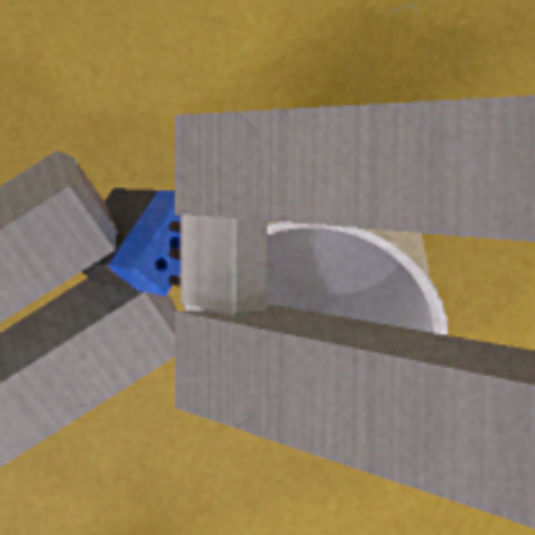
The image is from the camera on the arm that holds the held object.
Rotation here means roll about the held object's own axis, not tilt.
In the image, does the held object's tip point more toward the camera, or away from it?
away
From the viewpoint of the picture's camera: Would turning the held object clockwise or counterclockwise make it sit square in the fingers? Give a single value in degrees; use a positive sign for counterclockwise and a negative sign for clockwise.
0
